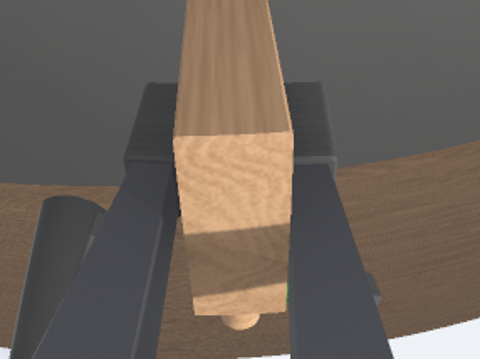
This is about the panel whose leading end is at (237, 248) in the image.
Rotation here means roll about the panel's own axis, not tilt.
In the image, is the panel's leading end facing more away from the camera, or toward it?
away

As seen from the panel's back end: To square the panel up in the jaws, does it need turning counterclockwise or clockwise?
clockwise
